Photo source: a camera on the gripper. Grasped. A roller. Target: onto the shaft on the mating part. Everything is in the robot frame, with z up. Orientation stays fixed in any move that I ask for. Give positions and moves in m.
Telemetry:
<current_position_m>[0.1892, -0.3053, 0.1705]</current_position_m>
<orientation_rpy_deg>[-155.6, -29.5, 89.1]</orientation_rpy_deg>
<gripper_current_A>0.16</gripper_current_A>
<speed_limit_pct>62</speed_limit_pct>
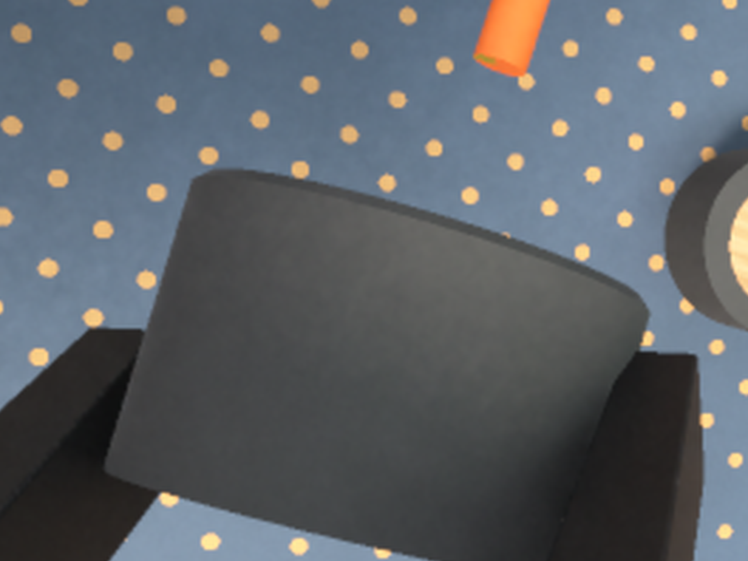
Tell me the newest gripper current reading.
0.16 A
